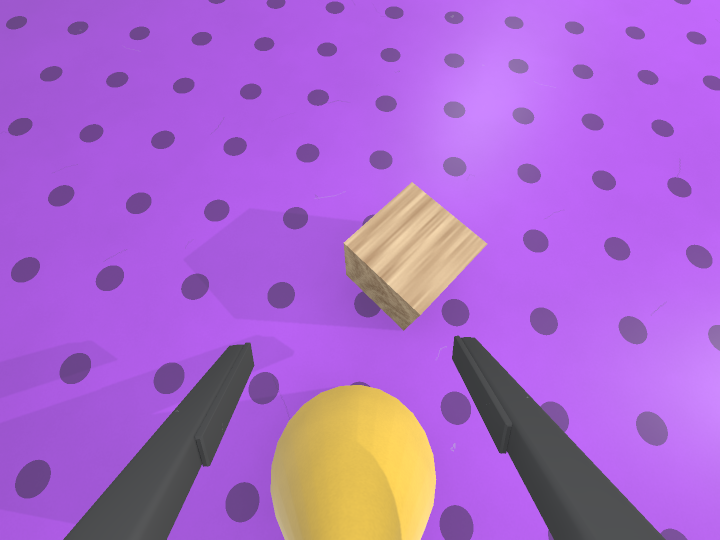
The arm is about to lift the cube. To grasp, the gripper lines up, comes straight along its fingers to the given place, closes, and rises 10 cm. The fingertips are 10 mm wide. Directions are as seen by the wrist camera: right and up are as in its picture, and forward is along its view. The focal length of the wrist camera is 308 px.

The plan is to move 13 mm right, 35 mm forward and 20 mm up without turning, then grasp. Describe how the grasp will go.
It slips out as the fingers close.

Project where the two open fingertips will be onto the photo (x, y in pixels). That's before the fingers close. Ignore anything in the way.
[306, 288] and [457, 284]

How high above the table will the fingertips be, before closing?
11 mm
